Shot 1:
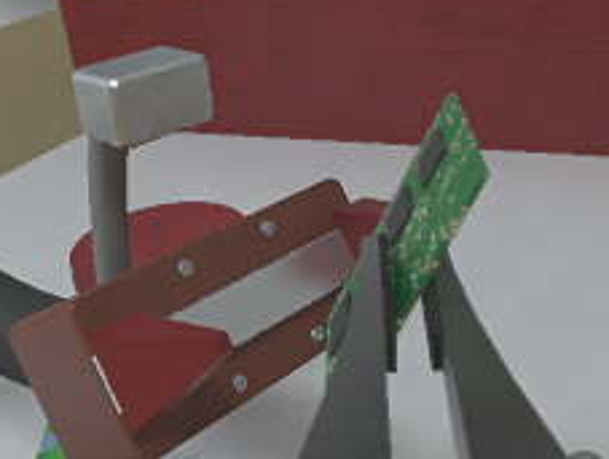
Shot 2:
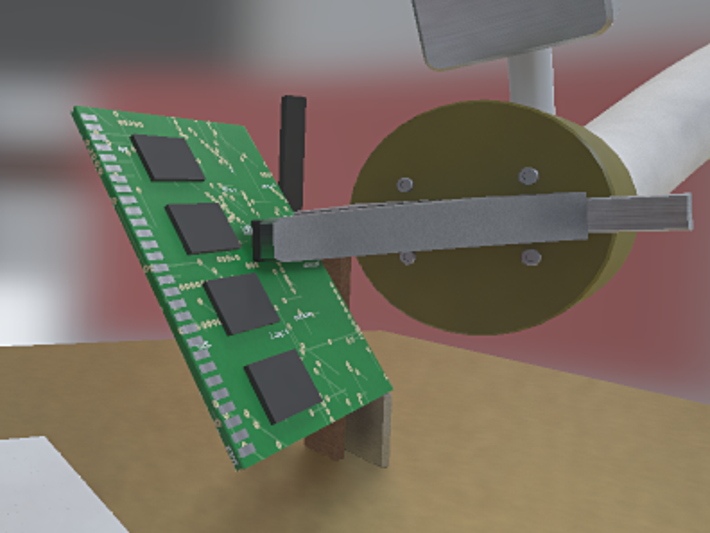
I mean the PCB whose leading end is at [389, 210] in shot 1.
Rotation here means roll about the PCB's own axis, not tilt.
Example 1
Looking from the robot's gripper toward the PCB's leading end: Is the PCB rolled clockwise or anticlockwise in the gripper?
Clockwise
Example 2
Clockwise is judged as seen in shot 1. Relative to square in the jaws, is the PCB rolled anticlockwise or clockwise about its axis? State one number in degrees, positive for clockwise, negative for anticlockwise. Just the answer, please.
29
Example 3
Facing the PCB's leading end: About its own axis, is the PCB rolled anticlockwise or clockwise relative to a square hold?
Anticlockwise
